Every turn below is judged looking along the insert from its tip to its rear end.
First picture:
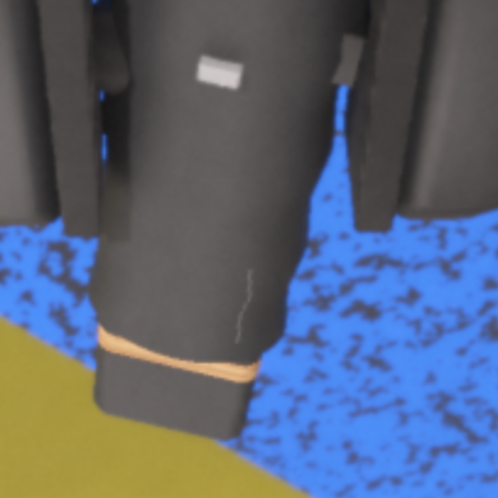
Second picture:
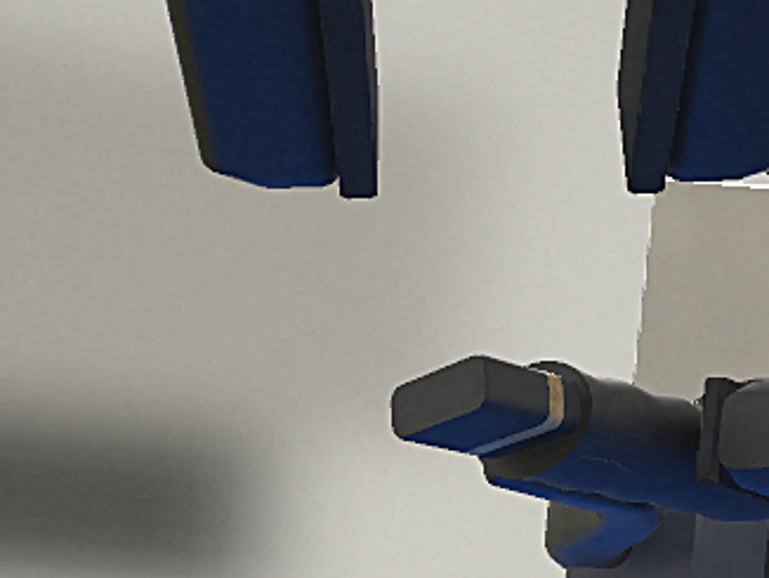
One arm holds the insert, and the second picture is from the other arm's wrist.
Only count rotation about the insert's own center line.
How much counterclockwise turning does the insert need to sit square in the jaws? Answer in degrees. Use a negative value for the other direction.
-12.4

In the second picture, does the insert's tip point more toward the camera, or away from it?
toward
